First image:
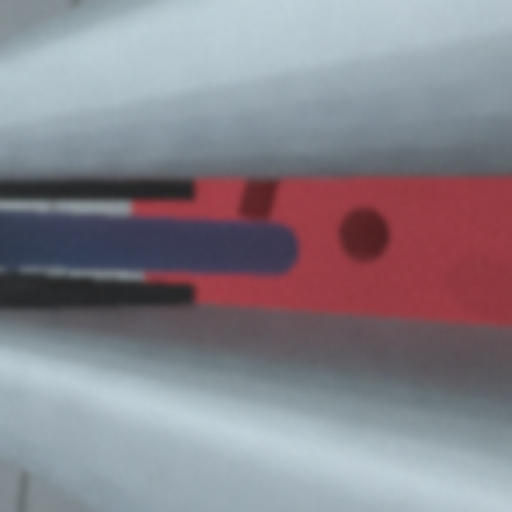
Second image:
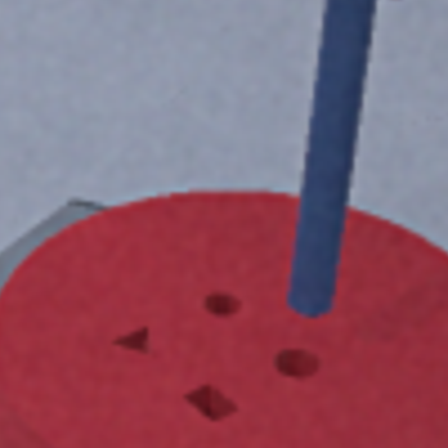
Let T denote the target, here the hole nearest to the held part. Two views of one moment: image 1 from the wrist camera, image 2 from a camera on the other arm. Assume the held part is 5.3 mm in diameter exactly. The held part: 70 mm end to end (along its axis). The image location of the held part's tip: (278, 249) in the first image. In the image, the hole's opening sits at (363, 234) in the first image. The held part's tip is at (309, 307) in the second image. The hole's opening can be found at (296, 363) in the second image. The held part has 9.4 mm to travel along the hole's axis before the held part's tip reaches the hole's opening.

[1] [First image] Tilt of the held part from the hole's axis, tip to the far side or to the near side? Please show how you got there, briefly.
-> If it were straight, the held part would be seen about 42° from end-on
It's seen about 37° from end-on
Its tail end leans 42 - 37 = 5° to the near side, so its tip points to the far side
Answer: Far side

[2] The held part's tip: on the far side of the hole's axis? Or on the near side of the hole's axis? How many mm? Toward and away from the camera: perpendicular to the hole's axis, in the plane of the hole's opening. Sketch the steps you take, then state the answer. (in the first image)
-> The first image: tip at (278, 249), hole at (363, 234)
The second image: tip at (309, 307), hole at (296, 363)
Let g be the gap along the axis, d the offset away from the first image's camera, and s the offset downward in the first image
s ≈ 1.4 mm
In the first image it looks 7.1 mm out along the axis: 0.63 g + 0.77 d = 7.1
In the second image it looks 6.3 mm out along the axis: 0.79 g - 0.55 d - 0.26 s = 6.3
Solving: g = 9.5 mm, d = 1.5 mm
Answer: 1.5 mm to the far side

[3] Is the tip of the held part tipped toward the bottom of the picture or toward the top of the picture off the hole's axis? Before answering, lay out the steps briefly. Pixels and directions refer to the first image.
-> Tip at (278, 249)
30 mm back along its center line: (44, 240)
If it were straight, that would be at (24, 250)
The difference has a component of 10.4 px toward the top of the picture
At about 11.23 px/mm, that's 10.4 / 11.23 = 0.9 mm
Its tail end leans asin(0.9 / 30) = 2° that way, so its tip points toward the bottom of the picture
Answer: Down
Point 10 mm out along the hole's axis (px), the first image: (286, 234)
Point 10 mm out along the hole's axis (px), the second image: (305, 292)
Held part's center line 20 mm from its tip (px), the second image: (331, 146)
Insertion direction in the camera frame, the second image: [-0.04, 0.70, 0.71]
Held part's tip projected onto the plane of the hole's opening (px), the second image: (301, 373)
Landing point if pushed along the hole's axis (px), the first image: (351, 248)
